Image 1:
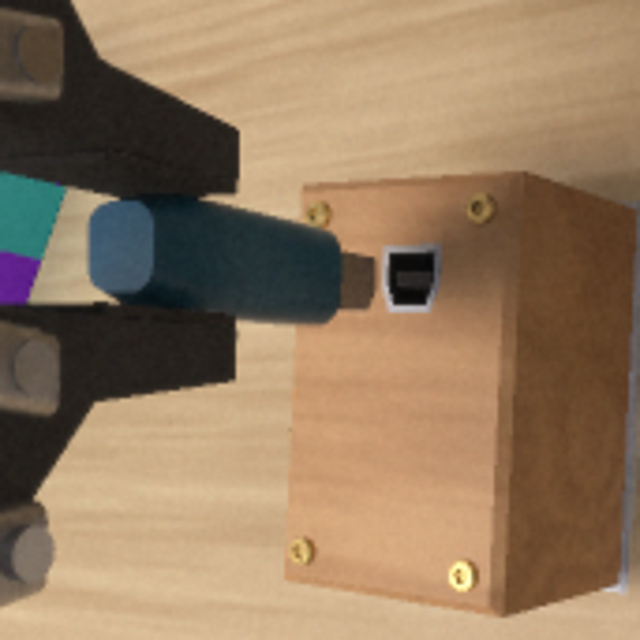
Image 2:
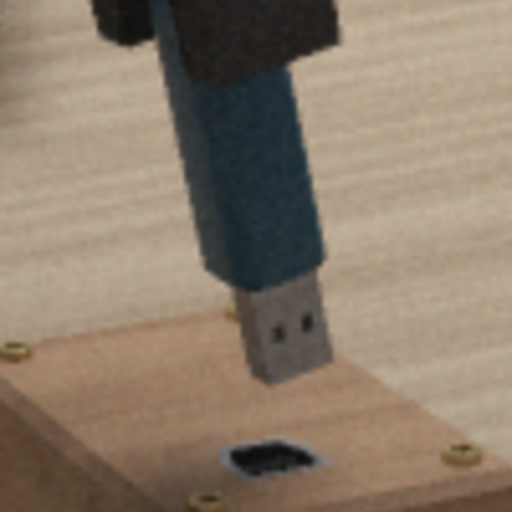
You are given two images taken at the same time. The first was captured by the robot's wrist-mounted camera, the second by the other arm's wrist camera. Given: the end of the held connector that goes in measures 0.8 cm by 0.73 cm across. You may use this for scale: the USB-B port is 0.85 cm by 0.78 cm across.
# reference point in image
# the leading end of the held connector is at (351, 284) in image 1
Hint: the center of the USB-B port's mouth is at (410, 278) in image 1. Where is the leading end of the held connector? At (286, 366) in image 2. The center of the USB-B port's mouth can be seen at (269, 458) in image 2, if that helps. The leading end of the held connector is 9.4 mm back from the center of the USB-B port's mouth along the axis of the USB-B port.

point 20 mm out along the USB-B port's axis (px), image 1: (317, 263)
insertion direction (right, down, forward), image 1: [0.50, 0.02, 0.87]
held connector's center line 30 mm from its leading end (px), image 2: (233, 110)
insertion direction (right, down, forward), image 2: [0.05, 0.95, 0.30]
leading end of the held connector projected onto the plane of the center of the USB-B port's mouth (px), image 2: (286, 447)
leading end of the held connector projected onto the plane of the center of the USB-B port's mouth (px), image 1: (393, 290)
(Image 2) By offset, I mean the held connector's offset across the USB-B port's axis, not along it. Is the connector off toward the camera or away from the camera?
away from the camera
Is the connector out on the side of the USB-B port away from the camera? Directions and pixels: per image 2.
Yes
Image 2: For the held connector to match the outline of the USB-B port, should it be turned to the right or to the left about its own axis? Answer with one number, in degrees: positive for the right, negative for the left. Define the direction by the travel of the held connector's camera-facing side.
-2
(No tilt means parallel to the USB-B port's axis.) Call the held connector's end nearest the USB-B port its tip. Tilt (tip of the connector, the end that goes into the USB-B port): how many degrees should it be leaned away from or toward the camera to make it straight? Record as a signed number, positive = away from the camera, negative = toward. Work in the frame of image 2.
-4°
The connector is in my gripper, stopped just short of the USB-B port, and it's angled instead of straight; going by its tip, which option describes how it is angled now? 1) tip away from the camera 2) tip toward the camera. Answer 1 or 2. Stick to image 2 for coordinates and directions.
1
